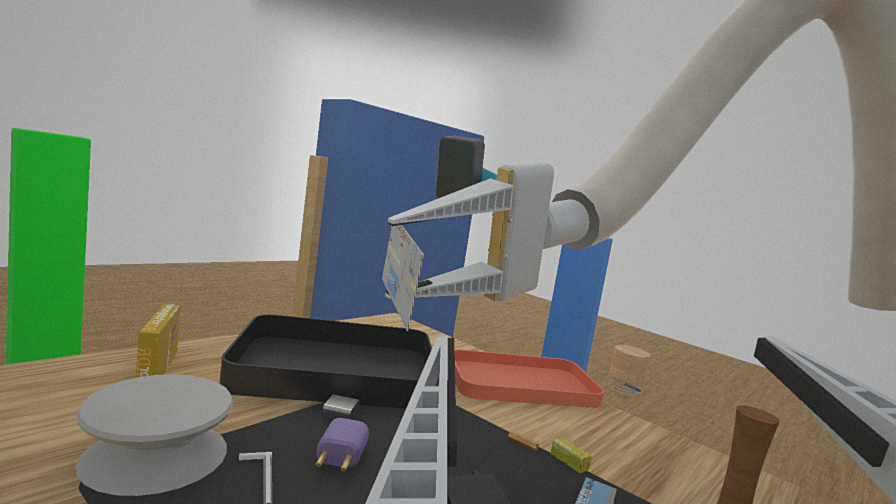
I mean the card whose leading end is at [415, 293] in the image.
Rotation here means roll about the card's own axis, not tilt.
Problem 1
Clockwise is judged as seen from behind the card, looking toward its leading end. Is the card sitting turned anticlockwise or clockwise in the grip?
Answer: anticlockwise
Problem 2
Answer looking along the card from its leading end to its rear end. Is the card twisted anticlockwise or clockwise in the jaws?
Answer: clockwise
